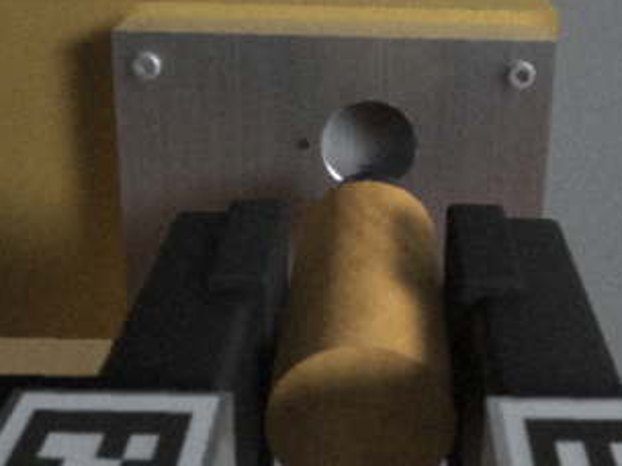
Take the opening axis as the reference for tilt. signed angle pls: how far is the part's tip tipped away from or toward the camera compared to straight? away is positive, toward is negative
-2.5°
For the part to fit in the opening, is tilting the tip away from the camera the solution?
Yes
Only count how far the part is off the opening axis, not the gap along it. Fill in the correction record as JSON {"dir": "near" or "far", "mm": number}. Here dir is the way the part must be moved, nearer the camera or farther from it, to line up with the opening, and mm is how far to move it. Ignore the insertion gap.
{"dir": "near", "mm": 4.7}
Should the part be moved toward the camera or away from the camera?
toward the camera
